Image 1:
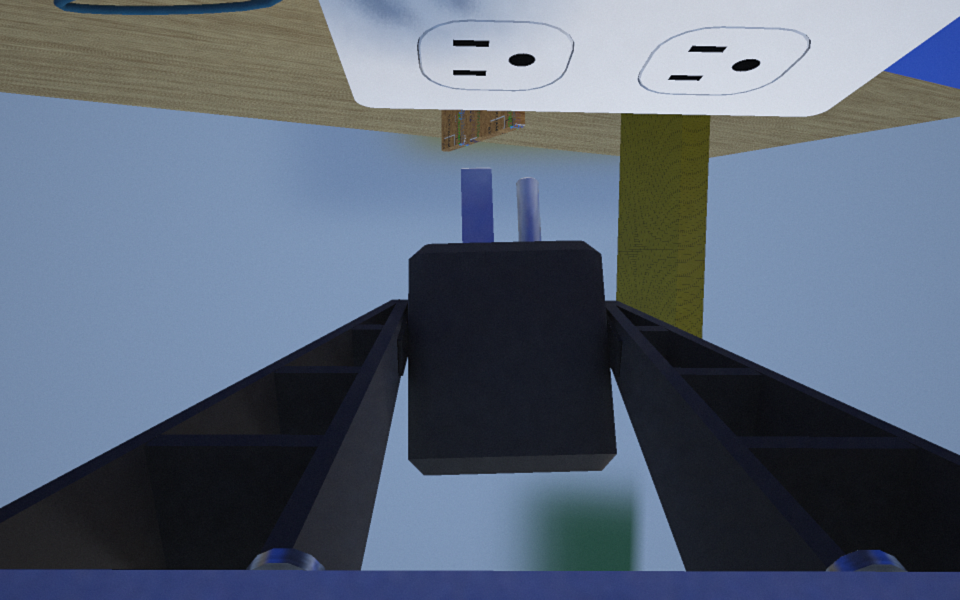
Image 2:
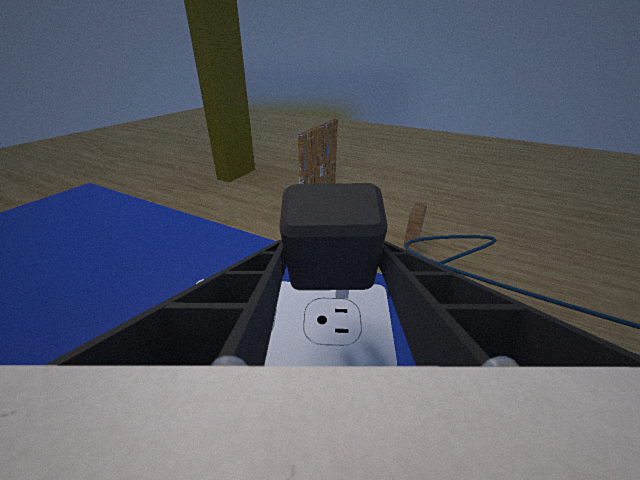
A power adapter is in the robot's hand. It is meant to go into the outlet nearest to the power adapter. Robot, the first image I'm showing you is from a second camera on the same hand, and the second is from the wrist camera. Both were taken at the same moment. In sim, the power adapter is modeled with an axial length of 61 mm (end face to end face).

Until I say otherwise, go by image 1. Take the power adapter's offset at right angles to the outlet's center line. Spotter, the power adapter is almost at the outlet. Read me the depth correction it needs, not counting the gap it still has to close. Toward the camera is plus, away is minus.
+4.6 mm

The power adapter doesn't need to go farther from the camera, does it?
No, it doesn't.

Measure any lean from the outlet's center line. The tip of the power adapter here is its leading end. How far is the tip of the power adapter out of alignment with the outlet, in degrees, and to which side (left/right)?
2 degrees, left

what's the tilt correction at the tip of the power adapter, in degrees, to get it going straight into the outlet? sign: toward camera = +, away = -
+8°

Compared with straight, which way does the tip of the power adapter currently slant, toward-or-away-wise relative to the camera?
Away from the camera

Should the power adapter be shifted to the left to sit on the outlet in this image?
Yes

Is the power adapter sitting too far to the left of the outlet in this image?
No
